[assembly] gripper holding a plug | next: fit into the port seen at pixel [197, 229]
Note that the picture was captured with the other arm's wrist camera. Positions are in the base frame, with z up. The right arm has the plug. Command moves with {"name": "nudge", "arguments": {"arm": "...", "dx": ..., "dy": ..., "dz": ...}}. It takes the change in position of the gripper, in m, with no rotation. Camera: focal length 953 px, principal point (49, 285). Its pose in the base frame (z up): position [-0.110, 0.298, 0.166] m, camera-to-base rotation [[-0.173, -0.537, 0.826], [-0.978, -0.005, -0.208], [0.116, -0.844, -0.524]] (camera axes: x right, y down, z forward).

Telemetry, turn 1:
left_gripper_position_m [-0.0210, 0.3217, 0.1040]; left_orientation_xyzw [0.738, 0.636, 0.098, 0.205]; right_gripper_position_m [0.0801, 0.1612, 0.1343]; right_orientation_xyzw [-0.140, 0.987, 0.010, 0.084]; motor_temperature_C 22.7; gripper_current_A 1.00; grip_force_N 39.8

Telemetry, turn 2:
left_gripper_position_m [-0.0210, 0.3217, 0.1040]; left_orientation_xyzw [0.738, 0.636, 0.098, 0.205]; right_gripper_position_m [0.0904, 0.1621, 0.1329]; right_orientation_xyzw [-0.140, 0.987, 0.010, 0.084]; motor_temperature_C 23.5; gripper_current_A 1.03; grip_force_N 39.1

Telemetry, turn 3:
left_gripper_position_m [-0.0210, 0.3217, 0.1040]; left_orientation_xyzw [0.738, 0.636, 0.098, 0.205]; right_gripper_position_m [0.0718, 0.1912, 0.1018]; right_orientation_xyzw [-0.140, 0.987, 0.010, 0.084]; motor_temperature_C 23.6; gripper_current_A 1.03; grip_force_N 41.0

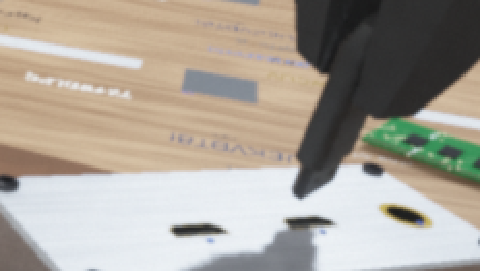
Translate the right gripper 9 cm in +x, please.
{"name": "nudge", "arguments": {"arm": "right", "dx": 0.0900, "dy": 0.0000, "dz": 0.0000}}

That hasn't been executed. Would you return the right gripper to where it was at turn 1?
{"name": "nudge", "arguments": {"arm": "right", "dx": 0.0083, "dy": -0.0300, "dz": 0.0325}}
